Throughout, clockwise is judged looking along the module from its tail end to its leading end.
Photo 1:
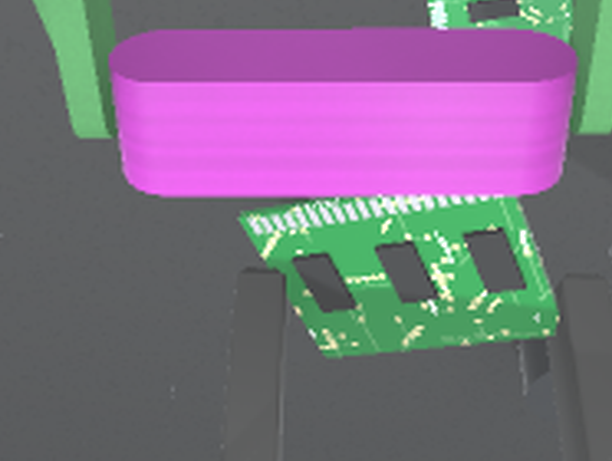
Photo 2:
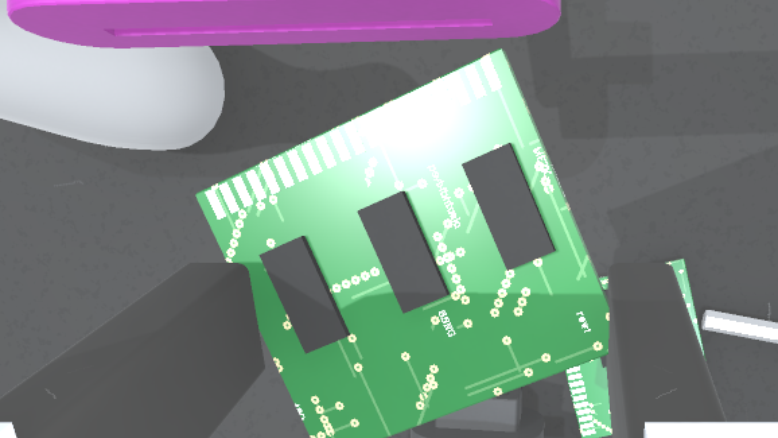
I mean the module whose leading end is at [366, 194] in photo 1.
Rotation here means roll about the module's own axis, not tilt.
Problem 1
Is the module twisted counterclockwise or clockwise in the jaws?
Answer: Counterclockwise

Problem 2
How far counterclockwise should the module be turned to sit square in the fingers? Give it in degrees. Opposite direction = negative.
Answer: -9
